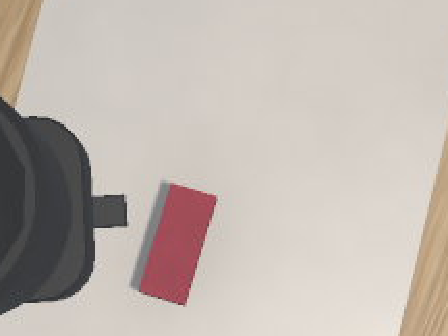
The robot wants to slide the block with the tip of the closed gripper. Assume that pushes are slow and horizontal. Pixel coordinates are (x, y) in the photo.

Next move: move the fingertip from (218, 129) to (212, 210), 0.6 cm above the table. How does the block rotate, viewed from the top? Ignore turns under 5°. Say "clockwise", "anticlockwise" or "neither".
clockwise
